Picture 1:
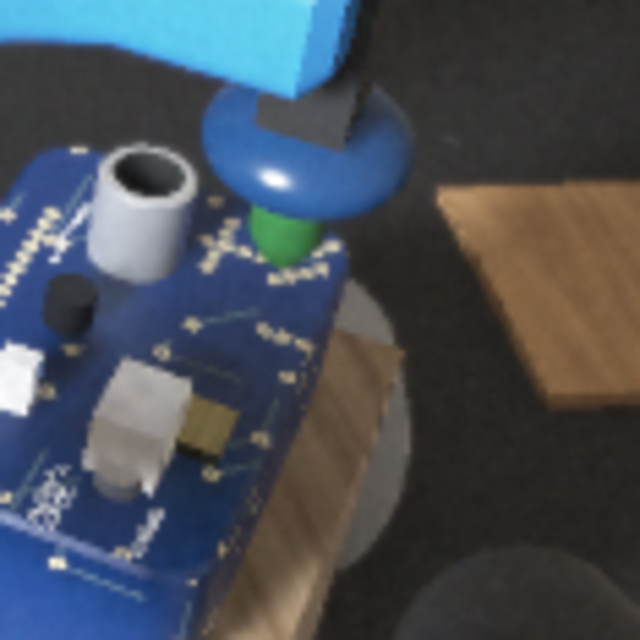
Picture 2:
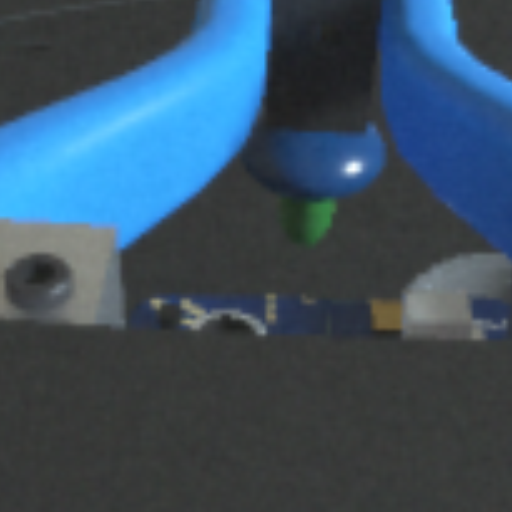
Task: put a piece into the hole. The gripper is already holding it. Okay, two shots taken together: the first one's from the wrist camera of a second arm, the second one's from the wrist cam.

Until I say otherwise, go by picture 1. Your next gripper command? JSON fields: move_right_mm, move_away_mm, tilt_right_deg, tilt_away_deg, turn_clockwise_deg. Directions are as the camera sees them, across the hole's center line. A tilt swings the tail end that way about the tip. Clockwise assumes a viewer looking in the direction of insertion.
{"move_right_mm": -14.2, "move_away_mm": 12.4, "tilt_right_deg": 1, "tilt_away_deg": 3, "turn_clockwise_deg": 0}
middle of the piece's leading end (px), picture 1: (281, 253)
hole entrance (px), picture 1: (149, 174)
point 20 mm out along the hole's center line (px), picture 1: (180, 13)
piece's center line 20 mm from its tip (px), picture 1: (319, 92)
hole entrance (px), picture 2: (226, 334)
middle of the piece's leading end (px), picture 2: (302, 237)
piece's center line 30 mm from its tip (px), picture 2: (321, 41)
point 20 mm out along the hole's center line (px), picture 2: (224, 205)
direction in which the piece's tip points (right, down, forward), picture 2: [-0.09, 0.91, 0.40]
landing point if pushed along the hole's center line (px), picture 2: (302, 258)
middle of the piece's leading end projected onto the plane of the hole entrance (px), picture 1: (274, 280)
